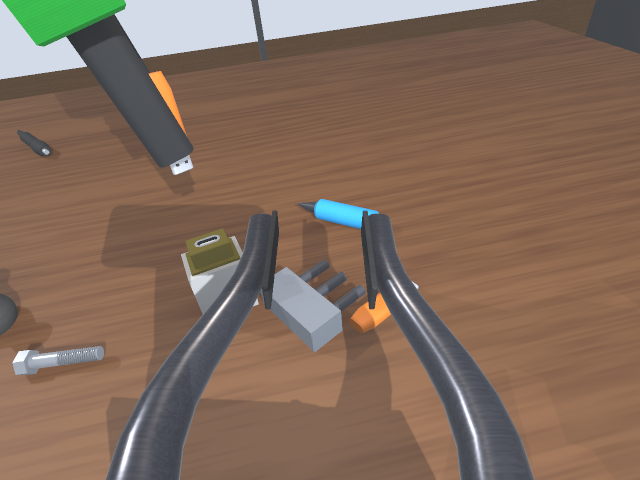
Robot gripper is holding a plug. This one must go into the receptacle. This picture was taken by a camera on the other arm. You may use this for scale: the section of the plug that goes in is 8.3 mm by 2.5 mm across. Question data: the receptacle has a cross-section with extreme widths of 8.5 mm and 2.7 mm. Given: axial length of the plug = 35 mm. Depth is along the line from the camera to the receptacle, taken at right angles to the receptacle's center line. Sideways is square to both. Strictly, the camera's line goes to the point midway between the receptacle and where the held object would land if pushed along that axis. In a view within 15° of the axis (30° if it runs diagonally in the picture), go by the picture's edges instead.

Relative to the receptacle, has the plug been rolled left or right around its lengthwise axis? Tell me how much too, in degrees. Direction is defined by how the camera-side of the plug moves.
Right, 18.7 deg
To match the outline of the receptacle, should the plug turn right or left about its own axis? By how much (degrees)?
Left, 18.7 deg
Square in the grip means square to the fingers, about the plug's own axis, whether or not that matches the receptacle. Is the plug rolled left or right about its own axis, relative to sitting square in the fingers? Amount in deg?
Right, 18.7 deg
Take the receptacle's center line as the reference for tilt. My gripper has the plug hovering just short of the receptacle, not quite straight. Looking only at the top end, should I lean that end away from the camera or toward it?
Toward the camera.
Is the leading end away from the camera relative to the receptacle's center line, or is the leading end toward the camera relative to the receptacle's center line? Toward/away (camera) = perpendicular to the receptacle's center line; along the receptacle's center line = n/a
Away
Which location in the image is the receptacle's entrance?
[207, 240]
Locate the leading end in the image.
[183, 171]
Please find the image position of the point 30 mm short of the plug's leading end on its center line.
[154, 90]
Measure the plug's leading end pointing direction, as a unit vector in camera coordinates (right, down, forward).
[0.16, 0.85, 0.51]
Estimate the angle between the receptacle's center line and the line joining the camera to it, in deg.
53.5 deg
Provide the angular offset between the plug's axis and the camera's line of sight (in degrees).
73.3 deg
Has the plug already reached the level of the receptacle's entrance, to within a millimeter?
No
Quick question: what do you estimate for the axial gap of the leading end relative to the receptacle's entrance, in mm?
29 mm
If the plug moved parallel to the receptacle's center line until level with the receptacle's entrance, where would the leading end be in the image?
[203, 229]
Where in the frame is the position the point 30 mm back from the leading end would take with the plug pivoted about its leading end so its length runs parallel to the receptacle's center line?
[156, 93]
